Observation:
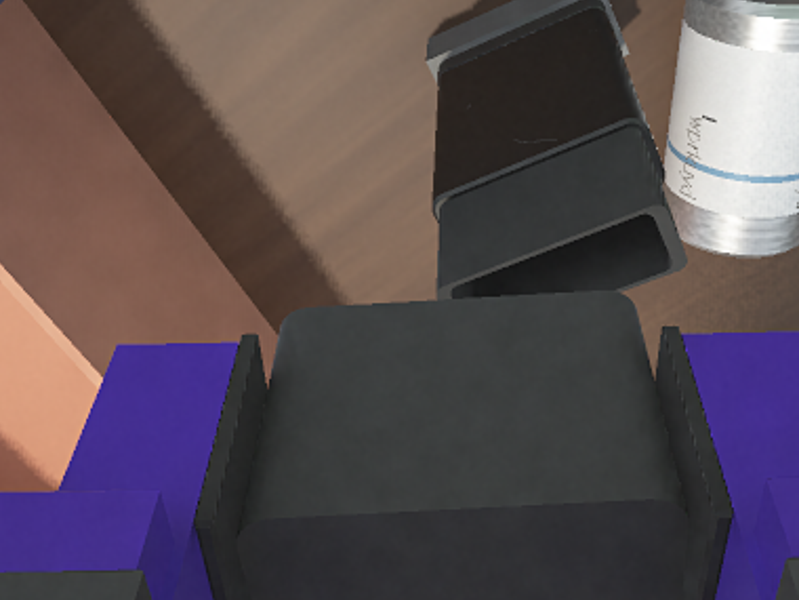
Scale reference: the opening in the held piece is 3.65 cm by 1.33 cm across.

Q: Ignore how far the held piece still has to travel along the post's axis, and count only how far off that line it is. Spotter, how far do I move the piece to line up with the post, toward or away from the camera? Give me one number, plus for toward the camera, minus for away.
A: -11.6 mm

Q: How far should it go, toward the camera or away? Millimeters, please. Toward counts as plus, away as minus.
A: -11.6 mm

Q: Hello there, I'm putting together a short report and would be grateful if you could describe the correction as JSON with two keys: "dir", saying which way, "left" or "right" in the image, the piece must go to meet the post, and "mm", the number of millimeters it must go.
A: {"dir": "right", "mm": 13.0}

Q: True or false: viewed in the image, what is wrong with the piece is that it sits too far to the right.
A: False

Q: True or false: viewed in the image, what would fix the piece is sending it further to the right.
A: True

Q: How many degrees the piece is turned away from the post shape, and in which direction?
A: 21° clockwise

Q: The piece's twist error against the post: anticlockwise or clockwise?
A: The twist error is clockwise.

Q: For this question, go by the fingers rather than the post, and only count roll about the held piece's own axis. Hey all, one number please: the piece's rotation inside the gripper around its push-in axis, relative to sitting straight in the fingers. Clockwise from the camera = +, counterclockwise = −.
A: -3°

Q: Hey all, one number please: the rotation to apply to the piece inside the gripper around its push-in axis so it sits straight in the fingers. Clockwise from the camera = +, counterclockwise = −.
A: 3°

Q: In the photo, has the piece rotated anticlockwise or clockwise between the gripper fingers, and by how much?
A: It has rotated 3° anticlockwise between the fingers.

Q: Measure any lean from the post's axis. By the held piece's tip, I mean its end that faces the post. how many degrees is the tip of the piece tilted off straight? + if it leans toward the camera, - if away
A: +3°

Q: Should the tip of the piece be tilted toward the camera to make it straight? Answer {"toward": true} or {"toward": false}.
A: {"toward": false}

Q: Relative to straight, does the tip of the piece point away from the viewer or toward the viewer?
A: toward
